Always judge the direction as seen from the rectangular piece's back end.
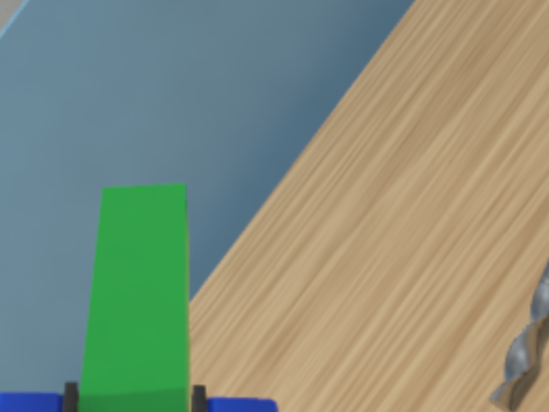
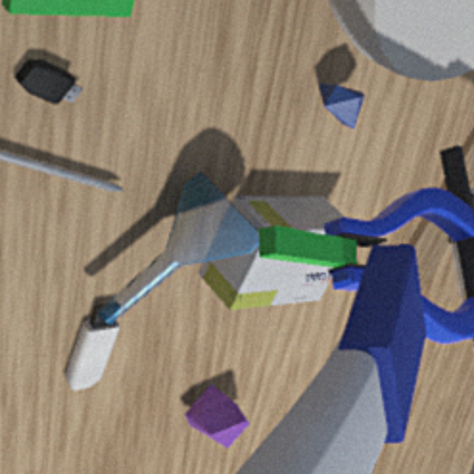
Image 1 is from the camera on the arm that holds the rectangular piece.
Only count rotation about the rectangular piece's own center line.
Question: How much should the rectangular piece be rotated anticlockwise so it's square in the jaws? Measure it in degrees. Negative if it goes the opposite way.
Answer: -5.4
